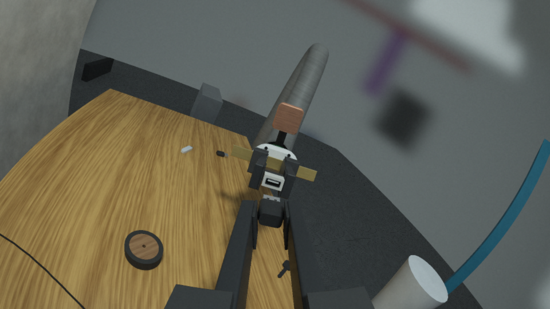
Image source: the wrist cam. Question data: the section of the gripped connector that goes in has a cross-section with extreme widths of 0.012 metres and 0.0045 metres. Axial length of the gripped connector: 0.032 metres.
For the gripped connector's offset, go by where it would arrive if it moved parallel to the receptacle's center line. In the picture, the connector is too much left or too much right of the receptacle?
Too much left
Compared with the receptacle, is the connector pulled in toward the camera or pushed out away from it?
Pushed out
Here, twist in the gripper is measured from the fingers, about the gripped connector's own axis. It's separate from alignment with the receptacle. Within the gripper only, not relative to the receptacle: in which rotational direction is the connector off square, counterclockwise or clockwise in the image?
Clockwise
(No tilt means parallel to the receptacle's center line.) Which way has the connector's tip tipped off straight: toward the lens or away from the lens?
Toward the lens, by 5°.
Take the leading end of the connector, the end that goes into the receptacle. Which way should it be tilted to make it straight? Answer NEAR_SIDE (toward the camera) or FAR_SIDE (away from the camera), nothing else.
FAR_SIDE
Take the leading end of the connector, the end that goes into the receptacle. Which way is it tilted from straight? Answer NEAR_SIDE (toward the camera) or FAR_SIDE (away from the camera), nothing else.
NEAR_SIDE
